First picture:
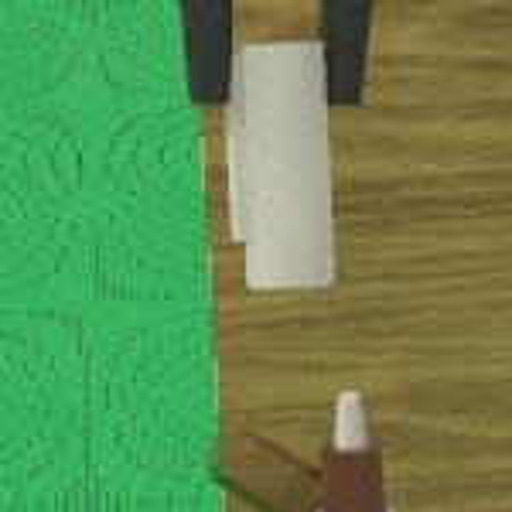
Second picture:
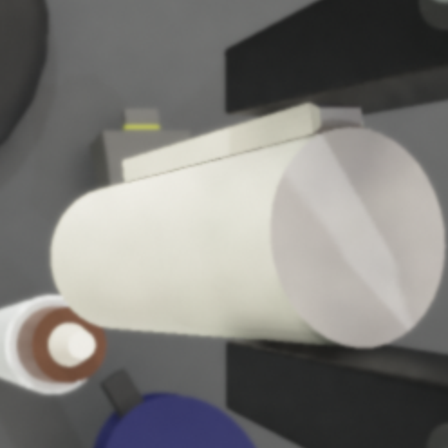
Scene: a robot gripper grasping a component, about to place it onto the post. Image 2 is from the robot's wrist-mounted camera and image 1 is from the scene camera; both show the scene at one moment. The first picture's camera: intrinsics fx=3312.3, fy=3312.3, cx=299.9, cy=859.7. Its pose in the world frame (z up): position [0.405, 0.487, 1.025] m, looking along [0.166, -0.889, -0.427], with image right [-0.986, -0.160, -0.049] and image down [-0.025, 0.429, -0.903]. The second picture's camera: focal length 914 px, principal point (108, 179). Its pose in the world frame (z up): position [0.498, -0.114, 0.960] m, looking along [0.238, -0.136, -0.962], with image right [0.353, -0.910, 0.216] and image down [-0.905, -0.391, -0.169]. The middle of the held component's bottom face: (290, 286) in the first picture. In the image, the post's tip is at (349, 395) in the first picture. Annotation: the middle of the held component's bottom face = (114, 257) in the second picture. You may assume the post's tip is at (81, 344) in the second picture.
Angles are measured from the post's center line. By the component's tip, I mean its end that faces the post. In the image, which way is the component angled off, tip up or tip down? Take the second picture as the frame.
Tip up

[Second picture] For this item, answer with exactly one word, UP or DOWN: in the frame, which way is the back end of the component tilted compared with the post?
DOWN

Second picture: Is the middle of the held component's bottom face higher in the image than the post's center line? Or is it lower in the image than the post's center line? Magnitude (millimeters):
higher, 10.7 mm

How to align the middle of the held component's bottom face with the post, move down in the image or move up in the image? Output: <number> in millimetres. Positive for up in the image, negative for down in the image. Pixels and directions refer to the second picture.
-10.7

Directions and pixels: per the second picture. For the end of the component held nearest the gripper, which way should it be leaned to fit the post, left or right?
left

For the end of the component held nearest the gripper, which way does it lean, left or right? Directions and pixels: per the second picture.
right
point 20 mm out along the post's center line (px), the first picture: (344, 297)
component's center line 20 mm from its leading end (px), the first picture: (286, 181)
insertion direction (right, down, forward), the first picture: [0.05, 0.90, 0.43]
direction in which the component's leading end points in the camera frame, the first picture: [0.05, 0.97, 0.23]
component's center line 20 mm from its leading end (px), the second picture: (195, 250)
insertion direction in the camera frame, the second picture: [-0.22, 0.17, 0.96]
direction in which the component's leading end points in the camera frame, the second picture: [-0.41, 0.11, 0.90]
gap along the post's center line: 23.4 mm
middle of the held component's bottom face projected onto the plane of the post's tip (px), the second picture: (79, 271)
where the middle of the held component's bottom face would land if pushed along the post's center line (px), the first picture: (296, 401)
